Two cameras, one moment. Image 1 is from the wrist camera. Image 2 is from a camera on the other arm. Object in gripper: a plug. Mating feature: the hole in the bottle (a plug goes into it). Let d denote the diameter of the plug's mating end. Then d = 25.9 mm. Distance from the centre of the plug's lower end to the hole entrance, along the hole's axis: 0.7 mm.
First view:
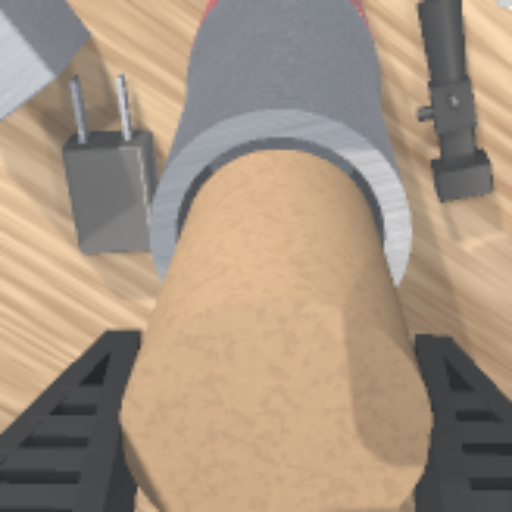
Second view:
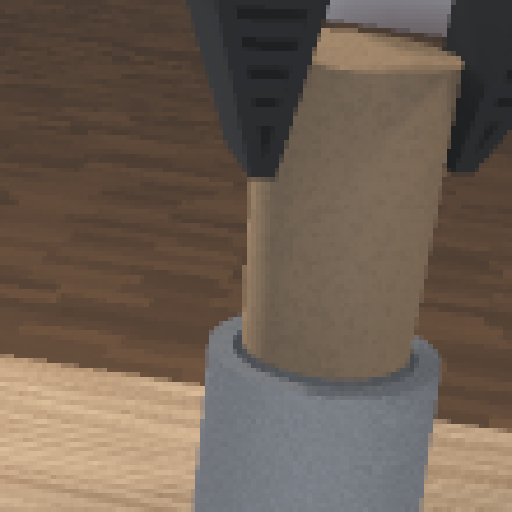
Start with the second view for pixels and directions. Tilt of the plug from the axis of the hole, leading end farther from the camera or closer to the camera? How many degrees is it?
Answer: 0 degrees
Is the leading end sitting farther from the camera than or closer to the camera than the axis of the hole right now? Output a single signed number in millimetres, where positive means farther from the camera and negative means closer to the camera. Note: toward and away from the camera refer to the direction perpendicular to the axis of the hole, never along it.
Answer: 0
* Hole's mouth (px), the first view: (280, 240)
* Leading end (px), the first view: (280, 242)
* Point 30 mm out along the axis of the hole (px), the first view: (277, 360)
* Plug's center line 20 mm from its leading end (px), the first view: (278, 317)
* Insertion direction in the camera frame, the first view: [0.00, -0.53, 0.85]
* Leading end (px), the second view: (326, 345)
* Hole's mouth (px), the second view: (325, 350)
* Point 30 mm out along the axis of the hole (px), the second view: (350, 146)
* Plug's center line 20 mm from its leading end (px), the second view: (342, 211)
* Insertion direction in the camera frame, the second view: [-0.13, 0.95, 0.30]
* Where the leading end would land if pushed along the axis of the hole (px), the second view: (325, 350)
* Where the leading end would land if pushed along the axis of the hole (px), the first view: (280, 240)
